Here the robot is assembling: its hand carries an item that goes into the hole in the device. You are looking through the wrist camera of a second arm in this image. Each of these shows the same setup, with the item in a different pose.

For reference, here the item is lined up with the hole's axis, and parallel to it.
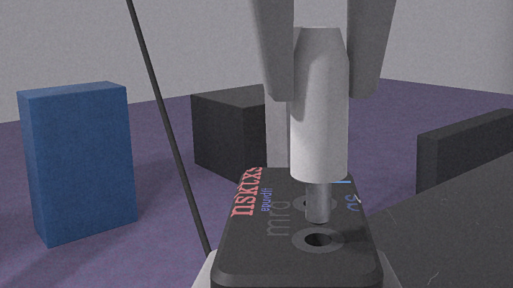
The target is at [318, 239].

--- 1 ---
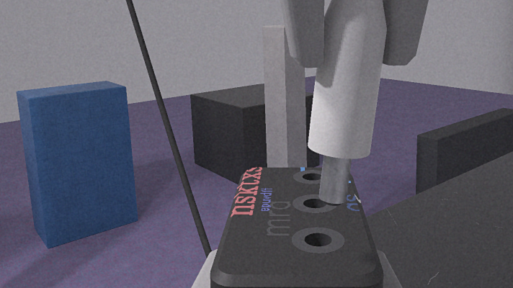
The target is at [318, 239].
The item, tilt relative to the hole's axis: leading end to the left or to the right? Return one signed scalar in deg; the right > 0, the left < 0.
-6

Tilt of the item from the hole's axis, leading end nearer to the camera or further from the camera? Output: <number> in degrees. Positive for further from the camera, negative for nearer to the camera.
-1

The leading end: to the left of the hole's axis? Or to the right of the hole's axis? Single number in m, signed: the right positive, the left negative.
+0.0028

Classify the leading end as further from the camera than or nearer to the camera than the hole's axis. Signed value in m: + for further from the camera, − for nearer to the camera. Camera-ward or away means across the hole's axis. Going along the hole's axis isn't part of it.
-0.0075
